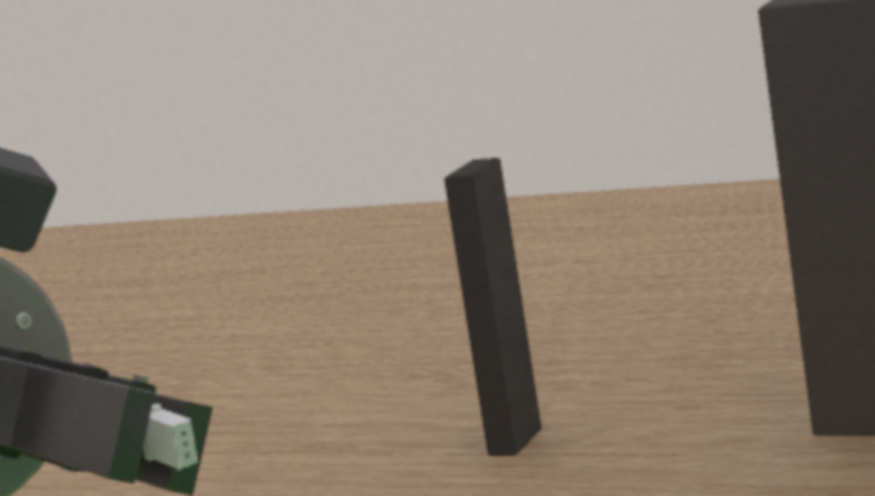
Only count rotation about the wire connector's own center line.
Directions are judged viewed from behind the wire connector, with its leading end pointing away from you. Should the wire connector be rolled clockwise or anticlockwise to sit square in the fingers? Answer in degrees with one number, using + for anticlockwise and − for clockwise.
28

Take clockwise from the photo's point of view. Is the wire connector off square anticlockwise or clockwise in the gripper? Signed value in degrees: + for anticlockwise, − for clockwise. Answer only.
28

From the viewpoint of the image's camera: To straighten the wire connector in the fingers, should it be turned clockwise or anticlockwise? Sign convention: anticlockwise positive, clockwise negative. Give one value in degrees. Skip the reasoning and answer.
-28
